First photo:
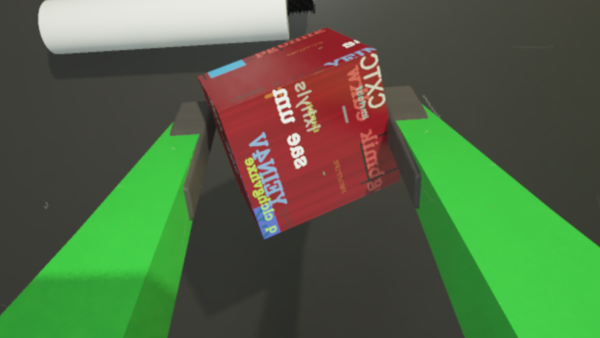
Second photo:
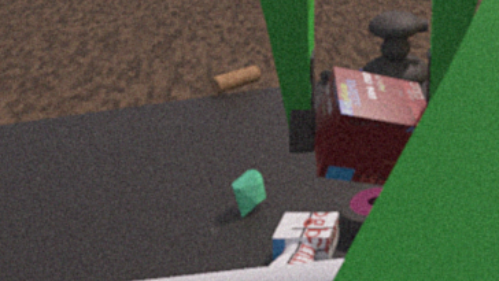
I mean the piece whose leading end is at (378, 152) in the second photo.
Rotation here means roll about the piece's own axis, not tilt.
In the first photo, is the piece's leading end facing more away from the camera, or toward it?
away
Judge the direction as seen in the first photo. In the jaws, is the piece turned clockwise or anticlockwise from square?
anticlockwise
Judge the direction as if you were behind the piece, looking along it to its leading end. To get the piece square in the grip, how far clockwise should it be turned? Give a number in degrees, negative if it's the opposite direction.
19
